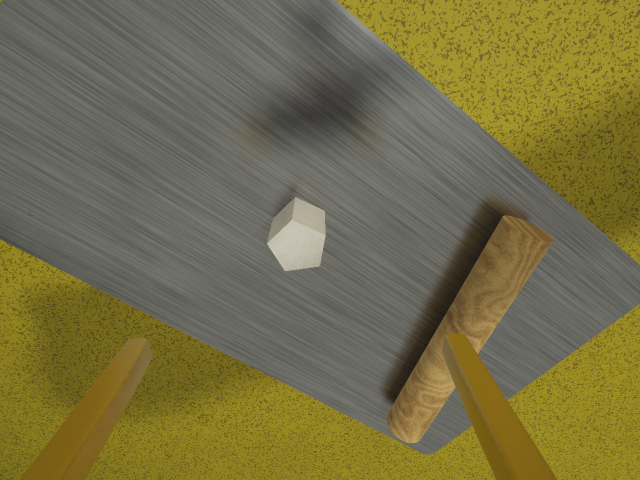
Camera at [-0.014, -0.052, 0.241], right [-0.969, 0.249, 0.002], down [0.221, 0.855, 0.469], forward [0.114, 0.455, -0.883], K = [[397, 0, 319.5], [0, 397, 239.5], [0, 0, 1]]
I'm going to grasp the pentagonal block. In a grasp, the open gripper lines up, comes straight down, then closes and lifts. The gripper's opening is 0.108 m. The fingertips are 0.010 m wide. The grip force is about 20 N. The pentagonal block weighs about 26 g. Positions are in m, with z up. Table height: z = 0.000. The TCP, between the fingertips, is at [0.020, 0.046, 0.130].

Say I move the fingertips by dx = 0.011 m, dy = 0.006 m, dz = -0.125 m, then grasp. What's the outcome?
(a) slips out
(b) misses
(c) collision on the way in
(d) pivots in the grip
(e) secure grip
e

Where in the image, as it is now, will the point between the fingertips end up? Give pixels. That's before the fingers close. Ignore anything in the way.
[292, 222]

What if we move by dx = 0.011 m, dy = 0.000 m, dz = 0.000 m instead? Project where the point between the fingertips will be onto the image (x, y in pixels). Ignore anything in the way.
[267, 351]

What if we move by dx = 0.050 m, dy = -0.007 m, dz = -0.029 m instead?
[187, 310]

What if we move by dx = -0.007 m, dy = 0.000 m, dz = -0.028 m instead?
[316, 296]

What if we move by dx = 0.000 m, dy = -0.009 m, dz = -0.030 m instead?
[294, 281]
